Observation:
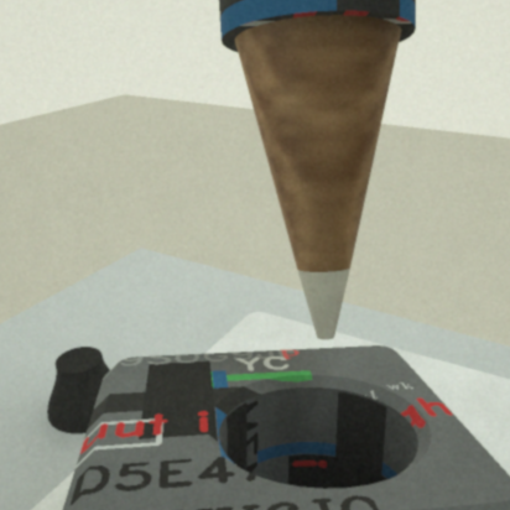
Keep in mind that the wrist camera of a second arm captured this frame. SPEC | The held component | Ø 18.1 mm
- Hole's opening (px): (318, 421)
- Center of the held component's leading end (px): (325, 337)
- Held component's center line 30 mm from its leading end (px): (317, 28)
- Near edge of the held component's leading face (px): (325, 339)
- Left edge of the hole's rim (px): (220, 415)
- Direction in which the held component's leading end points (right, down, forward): [0.04, 0.98, 0.19]
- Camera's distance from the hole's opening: 6.1 cm
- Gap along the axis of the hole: 8.0 mm
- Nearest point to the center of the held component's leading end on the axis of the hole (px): (320, 349)
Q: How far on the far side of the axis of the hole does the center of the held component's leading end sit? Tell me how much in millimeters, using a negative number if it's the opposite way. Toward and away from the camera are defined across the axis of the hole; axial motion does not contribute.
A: 3.3
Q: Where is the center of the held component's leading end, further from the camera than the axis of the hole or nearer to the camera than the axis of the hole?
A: Further
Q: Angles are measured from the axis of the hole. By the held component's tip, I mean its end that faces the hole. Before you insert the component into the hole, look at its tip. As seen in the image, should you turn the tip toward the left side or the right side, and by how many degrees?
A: The left side, 4 degrees
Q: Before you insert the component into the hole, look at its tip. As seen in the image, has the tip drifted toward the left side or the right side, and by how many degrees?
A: The right side, 4 degrees
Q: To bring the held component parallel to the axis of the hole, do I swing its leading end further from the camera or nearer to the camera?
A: Further
